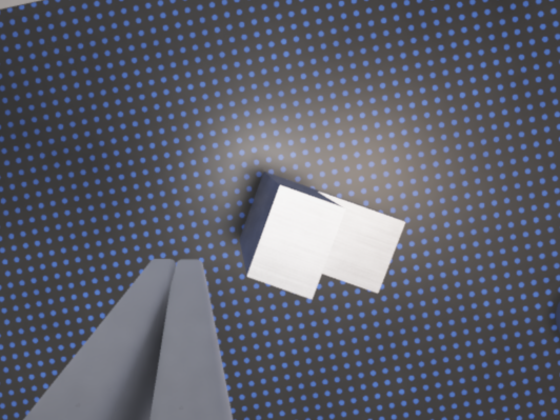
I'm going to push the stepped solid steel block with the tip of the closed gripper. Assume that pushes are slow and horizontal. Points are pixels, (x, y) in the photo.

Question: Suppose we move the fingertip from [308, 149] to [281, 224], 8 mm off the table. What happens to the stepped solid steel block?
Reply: It slides, and turns counterclockwise by about 20° (seen from above).
